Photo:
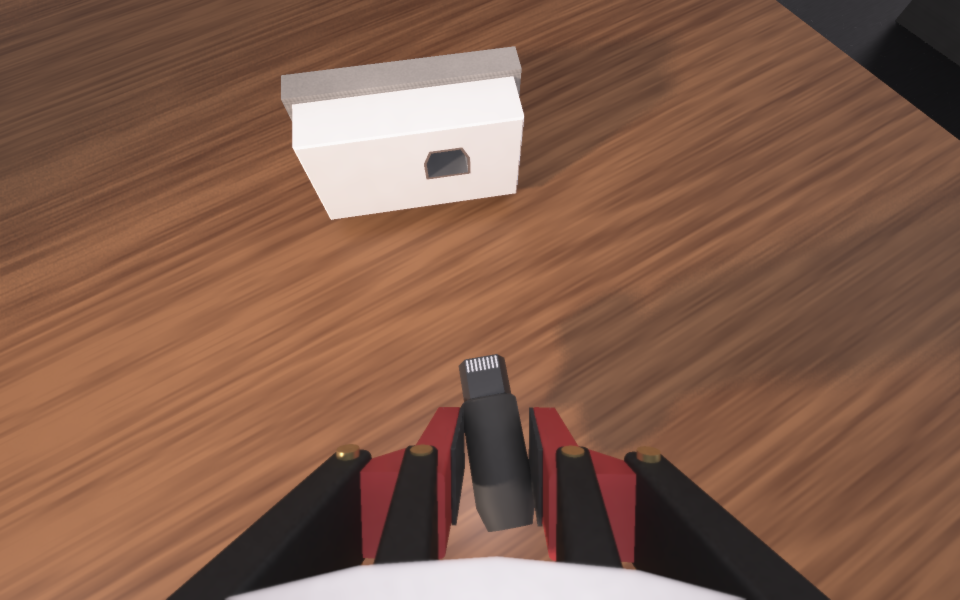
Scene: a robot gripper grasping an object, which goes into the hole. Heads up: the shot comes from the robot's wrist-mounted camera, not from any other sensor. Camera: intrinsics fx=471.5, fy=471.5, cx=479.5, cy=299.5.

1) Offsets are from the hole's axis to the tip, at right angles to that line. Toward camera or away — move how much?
2.3 mm toward the camera.
